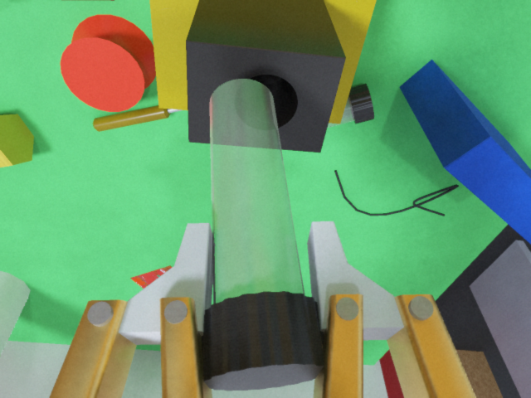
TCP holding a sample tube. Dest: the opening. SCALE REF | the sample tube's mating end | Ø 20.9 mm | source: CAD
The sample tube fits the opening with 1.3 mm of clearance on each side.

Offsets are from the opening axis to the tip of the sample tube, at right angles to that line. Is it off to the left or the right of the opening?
left

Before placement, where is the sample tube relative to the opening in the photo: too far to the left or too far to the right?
It's too far to the left.

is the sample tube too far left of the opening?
yes

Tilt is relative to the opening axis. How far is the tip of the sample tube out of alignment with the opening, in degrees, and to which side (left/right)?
5 degrees, left

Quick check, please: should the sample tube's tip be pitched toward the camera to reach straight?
No

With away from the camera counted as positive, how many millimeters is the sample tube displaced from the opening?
-9 mm

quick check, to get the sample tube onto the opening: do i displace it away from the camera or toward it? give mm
away from the camera, 9 mm
